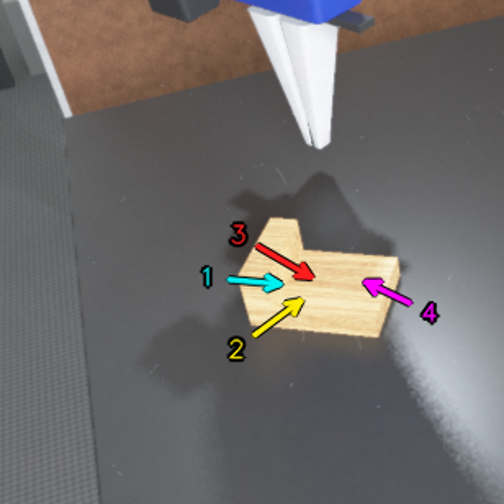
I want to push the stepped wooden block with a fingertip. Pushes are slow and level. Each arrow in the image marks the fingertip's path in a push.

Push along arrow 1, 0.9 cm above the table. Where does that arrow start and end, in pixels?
From (229, 279) to (279, 284)

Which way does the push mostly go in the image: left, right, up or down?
right

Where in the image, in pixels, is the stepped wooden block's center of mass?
(311, 283)

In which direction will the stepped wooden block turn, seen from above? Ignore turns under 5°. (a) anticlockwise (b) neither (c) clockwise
b
